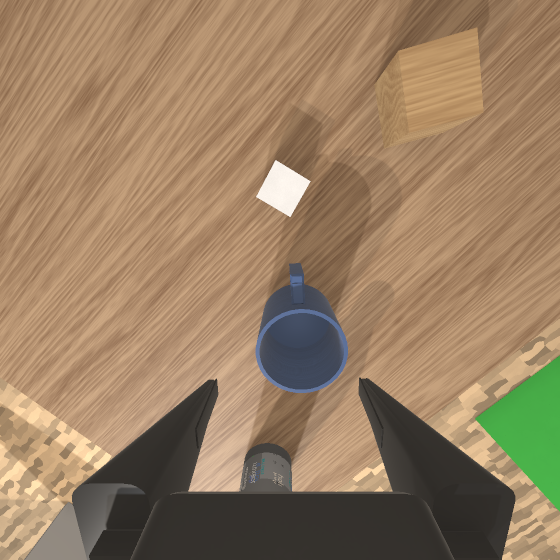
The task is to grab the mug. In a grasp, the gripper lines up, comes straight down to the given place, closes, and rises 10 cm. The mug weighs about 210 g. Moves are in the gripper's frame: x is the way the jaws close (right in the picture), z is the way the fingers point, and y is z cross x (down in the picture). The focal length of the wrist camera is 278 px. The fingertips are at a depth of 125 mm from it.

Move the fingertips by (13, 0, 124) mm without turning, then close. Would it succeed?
No
